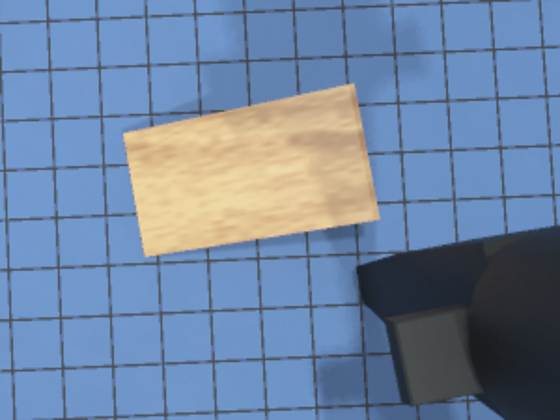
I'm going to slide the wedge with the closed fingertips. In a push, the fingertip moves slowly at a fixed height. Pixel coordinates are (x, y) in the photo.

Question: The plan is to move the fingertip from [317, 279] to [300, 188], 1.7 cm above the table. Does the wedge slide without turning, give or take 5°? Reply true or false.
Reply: false
